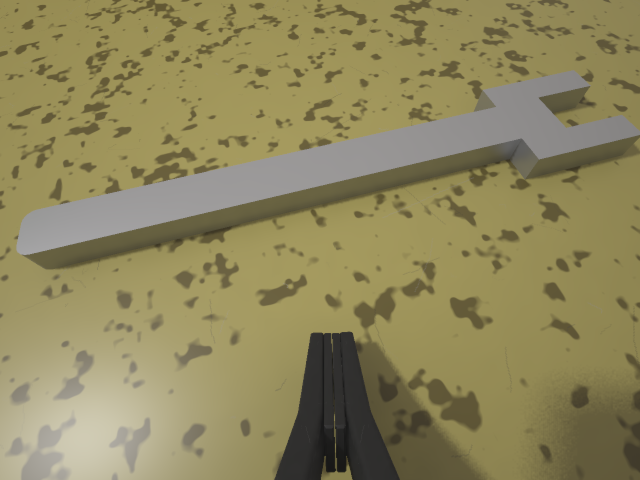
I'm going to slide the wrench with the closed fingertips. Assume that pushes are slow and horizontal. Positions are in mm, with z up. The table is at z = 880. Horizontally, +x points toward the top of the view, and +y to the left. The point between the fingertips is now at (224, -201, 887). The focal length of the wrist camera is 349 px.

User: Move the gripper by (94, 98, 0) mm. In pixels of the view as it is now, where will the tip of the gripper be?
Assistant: (117, 145)

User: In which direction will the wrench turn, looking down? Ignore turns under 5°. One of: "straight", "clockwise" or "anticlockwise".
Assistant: clockwise
